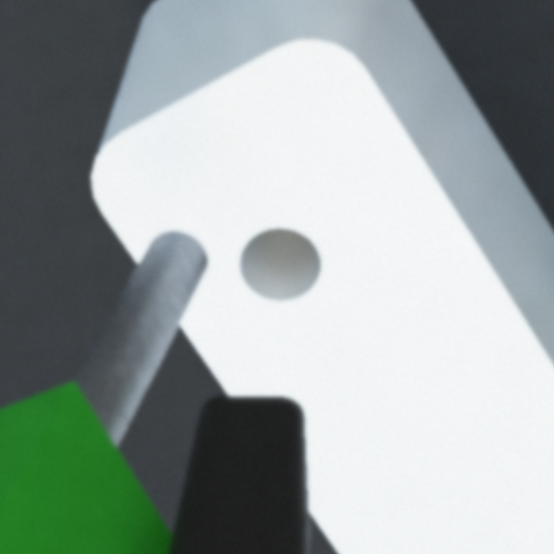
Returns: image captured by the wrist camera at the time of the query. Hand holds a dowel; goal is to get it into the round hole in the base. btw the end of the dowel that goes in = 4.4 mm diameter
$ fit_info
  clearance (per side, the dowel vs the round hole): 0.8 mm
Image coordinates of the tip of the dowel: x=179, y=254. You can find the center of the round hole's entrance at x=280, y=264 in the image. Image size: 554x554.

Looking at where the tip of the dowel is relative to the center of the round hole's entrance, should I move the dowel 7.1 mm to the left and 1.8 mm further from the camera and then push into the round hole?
Not yet. That move goes the wrong way. Swing the dowel's back end 9.3° to the right and 5.6° nearer to the camera, pivoting on its tip. Move the dowel 7.1 mm to the right and 1.8 mm further from the camera. Then push it straight in.
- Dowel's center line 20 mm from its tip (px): x=90, y=420
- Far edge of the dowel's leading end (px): x=176, y=275
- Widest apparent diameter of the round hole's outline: 83 px
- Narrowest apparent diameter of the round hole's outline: 74 px
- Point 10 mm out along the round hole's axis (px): x=271, y=332
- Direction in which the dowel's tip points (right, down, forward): [0.13, -0.37, 0.92]
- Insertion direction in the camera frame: [-0.04, -0.31, 0.95]
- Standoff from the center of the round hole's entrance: 4.2 mm
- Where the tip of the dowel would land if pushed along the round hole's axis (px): x=185, y=227
